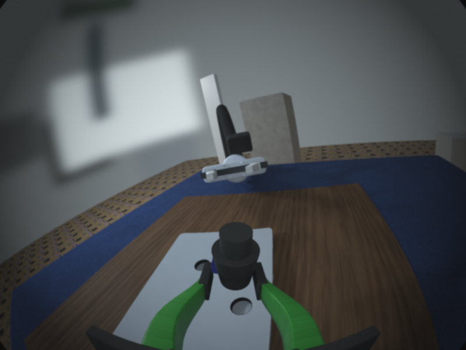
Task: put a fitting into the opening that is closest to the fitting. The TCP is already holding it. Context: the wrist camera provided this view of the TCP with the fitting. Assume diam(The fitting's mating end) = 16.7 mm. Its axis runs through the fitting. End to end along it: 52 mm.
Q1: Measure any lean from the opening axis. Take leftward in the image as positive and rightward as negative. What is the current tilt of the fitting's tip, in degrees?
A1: 11°

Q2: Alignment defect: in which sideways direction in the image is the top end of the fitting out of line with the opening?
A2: Right

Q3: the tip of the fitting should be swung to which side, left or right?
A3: right

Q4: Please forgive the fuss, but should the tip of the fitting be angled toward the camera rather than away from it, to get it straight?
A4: Yes

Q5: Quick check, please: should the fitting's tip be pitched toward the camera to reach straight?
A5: Yes

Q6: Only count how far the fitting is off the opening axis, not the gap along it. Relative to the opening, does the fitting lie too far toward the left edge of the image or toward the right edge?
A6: It lies too far toward the right edge.

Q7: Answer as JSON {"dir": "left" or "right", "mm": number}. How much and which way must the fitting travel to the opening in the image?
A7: {"dir": "left", "mm": 2}

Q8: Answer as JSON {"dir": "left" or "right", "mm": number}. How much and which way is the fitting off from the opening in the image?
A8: {"dir": "right", "mm": 2}
